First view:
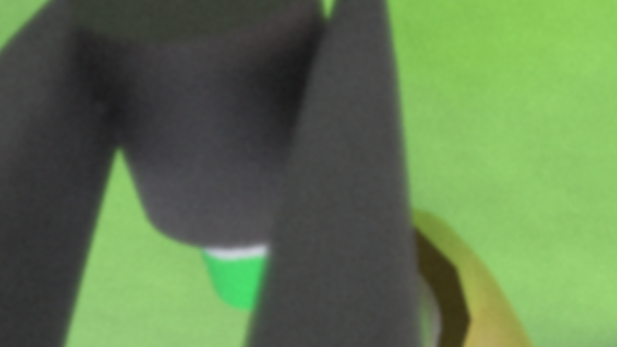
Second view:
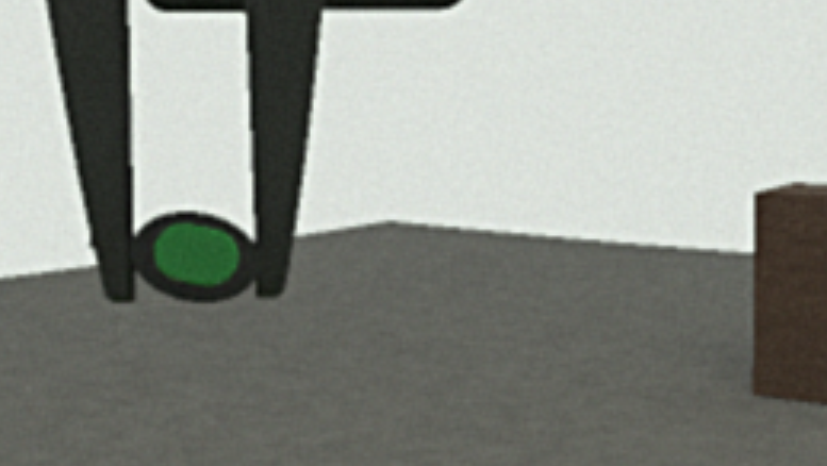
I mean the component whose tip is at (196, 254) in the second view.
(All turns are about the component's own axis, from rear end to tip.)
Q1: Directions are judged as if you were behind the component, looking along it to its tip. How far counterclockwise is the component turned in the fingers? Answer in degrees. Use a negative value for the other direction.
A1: 13
